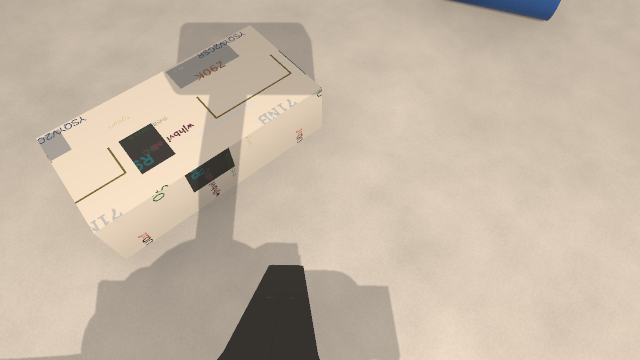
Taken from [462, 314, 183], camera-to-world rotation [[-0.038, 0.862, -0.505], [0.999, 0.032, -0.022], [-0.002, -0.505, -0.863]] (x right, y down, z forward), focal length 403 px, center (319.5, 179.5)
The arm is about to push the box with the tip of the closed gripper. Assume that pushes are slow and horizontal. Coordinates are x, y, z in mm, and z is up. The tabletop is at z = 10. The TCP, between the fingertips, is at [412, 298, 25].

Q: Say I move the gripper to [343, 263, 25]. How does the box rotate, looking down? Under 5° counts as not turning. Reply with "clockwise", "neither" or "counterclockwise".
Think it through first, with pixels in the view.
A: The push goes from [286, 270] to [227, 129].
In the view, it goes mostly up.
The center of mass is at [193, 132].
The push's line passes right of the center of mass.
Pushing up, right of the center of mass, turns it counterclockwise.
Answer: counterclockwise

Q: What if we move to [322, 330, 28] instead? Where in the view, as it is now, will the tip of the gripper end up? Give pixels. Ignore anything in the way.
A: [364, 97]

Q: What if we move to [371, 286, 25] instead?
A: [268, 181]
